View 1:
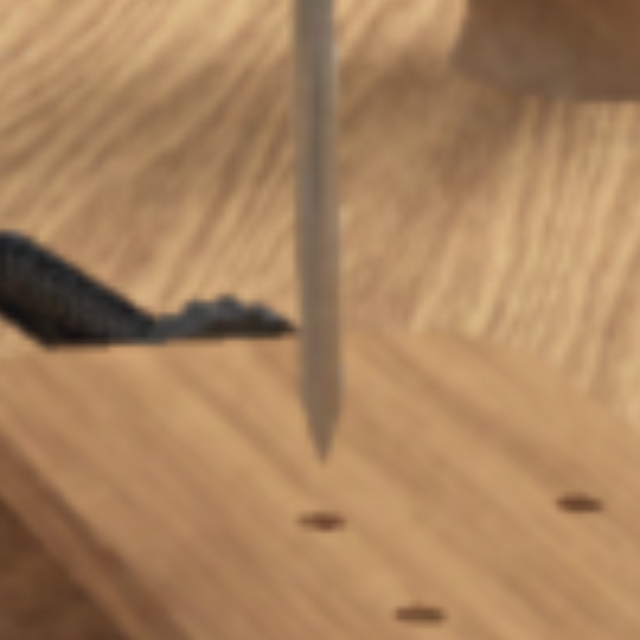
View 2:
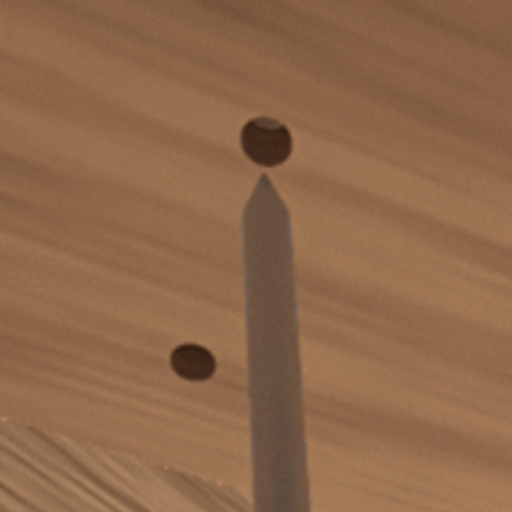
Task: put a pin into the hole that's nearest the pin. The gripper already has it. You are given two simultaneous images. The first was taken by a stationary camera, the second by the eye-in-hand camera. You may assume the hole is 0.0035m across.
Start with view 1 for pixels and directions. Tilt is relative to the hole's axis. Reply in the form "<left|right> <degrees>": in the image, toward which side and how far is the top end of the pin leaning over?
left 4
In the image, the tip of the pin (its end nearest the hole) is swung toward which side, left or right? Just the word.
right
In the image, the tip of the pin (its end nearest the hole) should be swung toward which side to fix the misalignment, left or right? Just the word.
left
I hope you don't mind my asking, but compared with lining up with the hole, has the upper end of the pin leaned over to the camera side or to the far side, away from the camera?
Far side
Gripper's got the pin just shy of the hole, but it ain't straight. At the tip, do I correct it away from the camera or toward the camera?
Away
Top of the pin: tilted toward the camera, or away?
Away
